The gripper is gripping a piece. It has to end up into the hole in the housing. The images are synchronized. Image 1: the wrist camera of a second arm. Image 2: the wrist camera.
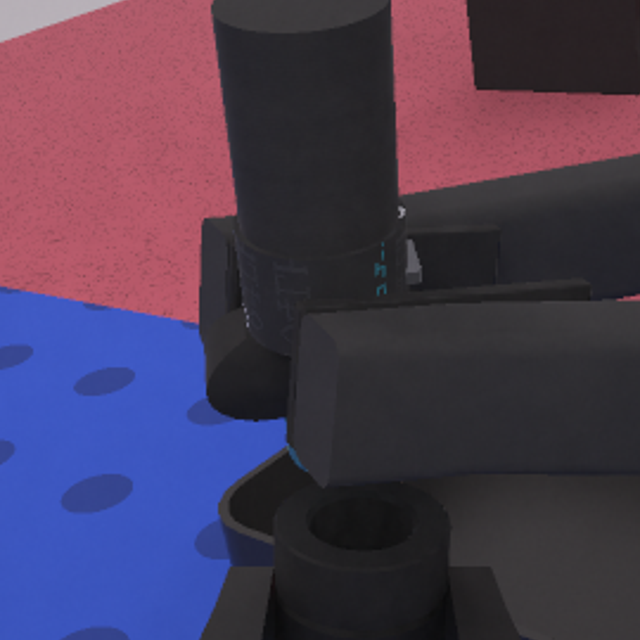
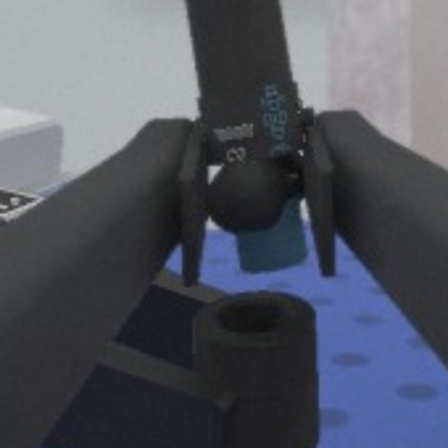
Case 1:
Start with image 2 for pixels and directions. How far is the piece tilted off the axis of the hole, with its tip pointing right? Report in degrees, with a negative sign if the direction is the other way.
+7

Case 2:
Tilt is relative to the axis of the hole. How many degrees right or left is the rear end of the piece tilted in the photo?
7° left.

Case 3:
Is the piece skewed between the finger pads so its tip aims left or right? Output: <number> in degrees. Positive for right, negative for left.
+7

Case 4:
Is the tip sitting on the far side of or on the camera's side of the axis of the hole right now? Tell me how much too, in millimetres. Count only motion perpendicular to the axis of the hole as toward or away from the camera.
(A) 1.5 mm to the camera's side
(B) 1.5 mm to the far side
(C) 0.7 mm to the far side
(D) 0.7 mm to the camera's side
B

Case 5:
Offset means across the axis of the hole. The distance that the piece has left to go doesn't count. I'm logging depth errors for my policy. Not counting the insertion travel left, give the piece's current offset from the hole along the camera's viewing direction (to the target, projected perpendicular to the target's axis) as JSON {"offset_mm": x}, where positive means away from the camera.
{"offset_mm": 1.5}

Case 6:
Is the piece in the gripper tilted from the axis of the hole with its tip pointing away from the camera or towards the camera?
Towards
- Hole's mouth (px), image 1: (362, 519)
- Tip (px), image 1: (339, 446)
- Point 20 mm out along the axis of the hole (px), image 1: (365, 377)
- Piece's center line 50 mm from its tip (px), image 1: (305, 59)
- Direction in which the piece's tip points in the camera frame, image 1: [0.06, 0.78, 0.62]
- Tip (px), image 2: (274, 263)
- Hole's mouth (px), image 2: (254, 315)
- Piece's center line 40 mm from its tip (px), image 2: (240, 48)
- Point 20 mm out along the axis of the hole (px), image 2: (250, 206)
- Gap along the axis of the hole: 8.7 mm
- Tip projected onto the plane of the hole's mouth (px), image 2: (276, 309)
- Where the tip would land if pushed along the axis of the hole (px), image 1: (338, 506)

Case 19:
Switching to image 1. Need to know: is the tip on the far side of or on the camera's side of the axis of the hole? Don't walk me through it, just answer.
Far side

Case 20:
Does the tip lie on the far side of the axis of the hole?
Yes
